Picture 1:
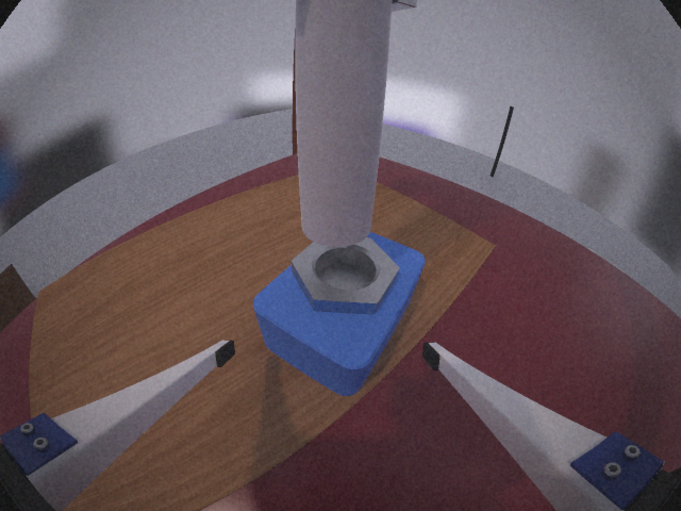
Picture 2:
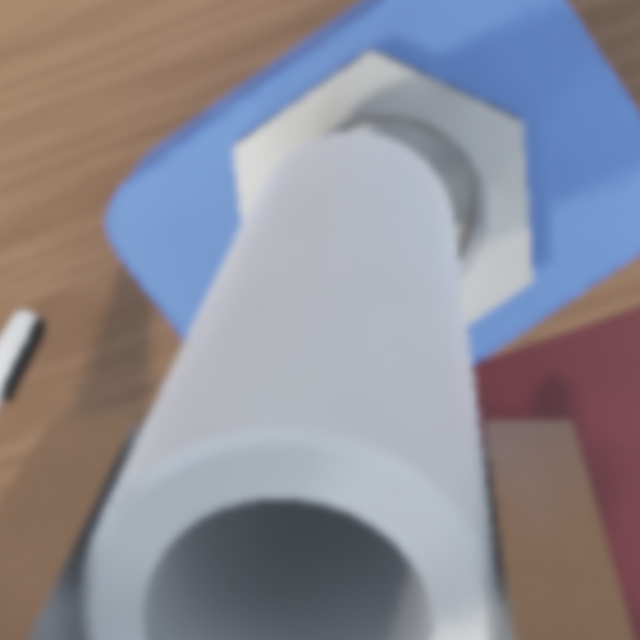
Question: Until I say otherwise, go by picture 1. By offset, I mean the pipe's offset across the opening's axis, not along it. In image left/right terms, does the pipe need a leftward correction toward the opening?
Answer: No
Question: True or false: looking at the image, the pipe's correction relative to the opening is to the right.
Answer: True
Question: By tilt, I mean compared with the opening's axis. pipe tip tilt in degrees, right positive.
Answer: 2
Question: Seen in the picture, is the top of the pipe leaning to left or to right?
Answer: left
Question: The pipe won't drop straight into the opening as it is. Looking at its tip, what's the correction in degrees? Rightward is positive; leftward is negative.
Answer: -2°
